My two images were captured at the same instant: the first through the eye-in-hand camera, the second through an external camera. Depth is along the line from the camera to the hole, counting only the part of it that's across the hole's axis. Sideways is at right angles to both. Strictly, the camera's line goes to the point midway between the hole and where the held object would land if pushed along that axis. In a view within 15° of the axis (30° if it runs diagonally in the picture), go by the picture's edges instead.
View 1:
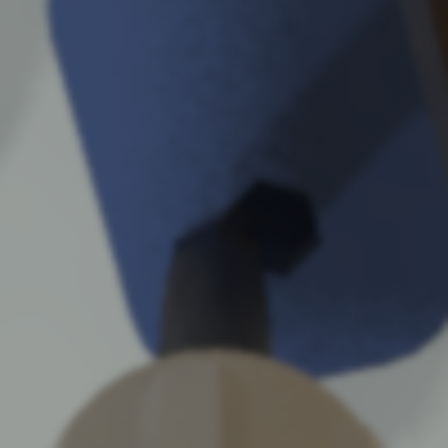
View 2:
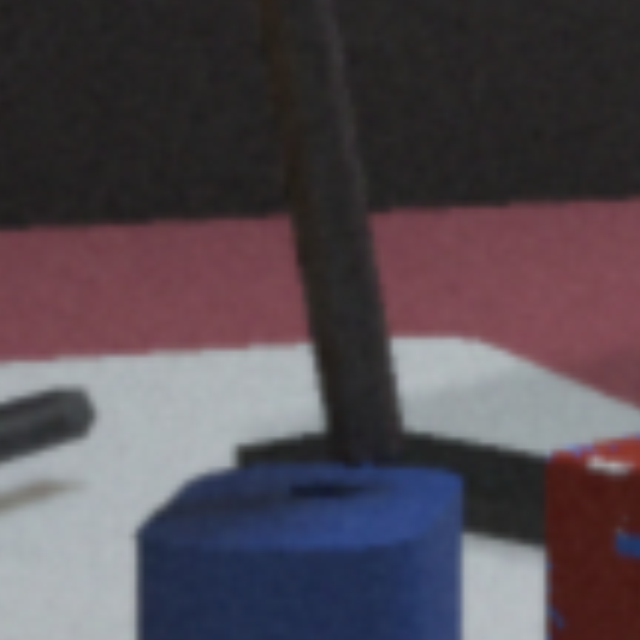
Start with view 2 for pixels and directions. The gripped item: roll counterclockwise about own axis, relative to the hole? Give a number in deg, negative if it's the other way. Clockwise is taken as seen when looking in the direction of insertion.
-16
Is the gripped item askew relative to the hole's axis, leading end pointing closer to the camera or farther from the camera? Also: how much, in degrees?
Closer, 2°
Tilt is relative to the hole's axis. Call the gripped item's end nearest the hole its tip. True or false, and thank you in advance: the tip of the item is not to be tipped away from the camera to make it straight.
False
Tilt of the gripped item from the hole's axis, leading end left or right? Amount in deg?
Right, 9°
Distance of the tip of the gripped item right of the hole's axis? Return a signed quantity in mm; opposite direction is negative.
6.0
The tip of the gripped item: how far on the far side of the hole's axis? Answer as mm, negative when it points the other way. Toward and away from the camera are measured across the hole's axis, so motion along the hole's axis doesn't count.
0.4
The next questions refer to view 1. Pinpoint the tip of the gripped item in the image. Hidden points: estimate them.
(215, 264)
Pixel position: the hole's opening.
(271, 228)
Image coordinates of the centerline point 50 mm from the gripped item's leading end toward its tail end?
(214, 418)
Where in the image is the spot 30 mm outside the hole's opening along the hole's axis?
(230, 315)
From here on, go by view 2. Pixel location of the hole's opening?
(323, 490)
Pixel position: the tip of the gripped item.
(370, 460)
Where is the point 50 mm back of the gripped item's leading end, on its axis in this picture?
(306, 78)
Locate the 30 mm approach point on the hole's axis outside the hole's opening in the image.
(320, 260)
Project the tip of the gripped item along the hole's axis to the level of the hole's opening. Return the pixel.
(370, 488)
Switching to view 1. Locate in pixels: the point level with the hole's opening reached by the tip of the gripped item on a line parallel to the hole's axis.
(220, 254)
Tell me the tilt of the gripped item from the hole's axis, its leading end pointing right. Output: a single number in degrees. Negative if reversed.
-7
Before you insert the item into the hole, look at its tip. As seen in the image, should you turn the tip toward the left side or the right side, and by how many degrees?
The right side, 7 degrees
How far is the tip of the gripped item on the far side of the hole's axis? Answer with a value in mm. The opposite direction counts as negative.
5.0
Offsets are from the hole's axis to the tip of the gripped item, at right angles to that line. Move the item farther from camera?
No
